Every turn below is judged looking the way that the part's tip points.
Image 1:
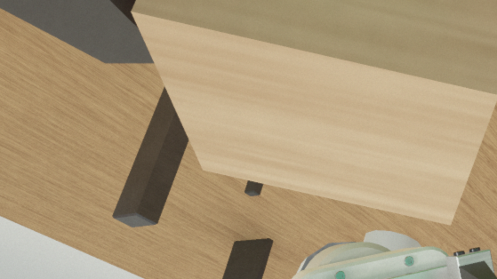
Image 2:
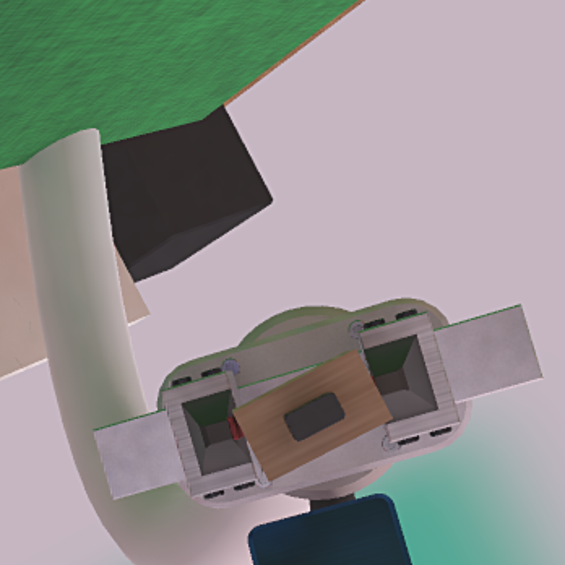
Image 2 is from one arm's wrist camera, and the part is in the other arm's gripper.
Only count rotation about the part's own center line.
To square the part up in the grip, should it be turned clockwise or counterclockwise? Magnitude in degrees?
counterclockwise, 11°
